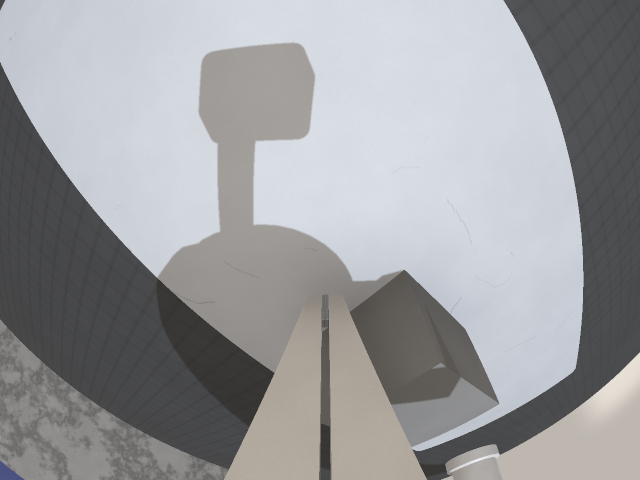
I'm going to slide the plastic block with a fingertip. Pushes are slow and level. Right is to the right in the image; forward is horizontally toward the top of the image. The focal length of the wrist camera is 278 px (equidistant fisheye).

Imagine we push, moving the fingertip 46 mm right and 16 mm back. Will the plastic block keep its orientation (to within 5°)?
No
